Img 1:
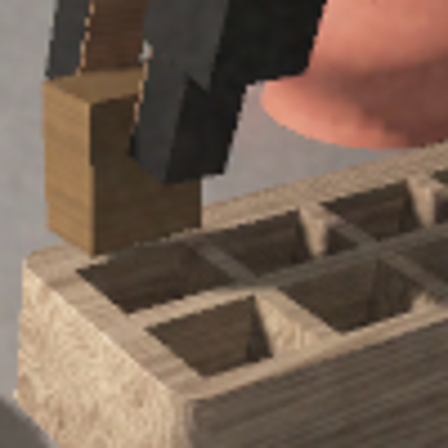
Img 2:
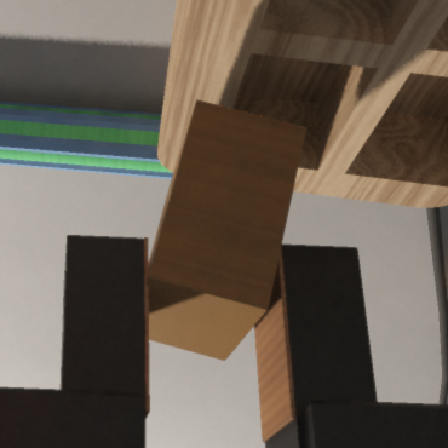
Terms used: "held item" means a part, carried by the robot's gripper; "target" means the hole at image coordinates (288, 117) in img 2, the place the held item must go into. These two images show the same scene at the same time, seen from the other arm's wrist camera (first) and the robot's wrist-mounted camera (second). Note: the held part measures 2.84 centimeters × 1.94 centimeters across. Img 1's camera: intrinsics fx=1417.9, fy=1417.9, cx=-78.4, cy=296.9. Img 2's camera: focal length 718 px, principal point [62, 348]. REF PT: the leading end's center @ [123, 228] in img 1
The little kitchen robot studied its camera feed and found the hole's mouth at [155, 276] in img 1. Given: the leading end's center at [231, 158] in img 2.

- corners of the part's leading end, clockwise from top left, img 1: [46, 229], [150, 201], [200, 227], [92, 258]
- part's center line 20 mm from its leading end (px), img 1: [122, 145]
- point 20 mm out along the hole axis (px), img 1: [164, 197]
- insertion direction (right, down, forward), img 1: [-0.01, 0.85, 0.52]
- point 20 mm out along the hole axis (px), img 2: [282, 209]
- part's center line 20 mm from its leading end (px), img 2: [208, 250]
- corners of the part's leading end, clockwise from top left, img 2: [196, 98], [306, 126], [260, 207], [169, 184]
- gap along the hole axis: 8.4 mm
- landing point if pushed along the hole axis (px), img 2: [234, 122]
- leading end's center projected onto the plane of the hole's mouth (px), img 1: [119, 260]

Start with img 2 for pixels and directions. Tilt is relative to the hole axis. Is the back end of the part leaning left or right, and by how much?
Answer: Left, 7.5°

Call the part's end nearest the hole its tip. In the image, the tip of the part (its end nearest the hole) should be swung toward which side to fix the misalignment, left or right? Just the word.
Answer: left

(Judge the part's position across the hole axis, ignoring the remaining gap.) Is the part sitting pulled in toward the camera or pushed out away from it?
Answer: Pushed out away from the camera, 1.2 mm.

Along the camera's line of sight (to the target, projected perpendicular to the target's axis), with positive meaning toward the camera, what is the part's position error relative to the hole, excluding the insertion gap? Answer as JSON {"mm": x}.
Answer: {"mm": -1.2}

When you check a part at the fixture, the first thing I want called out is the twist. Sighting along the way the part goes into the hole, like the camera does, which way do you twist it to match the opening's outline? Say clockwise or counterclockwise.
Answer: counterclockwise

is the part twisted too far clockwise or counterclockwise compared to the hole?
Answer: clockwise

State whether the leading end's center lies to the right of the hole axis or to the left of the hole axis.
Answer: left

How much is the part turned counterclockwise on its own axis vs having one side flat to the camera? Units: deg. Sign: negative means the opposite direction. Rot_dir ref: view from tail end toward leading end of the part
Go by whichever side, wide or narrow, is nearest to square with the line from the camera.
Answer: -5.9
